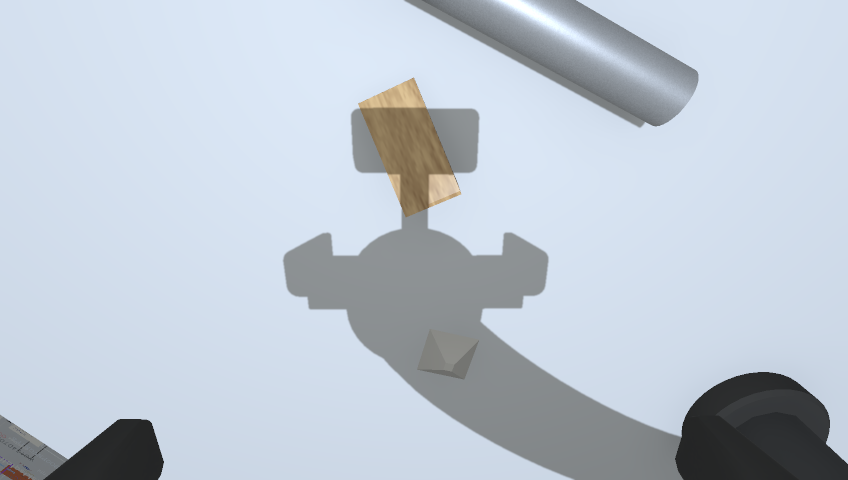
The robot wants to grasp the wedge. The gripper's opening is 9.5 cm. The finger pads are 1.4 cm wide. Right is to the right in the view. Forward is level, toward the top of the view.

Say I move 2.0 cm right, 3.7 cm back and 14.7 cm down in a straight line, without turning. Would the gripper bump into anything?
No
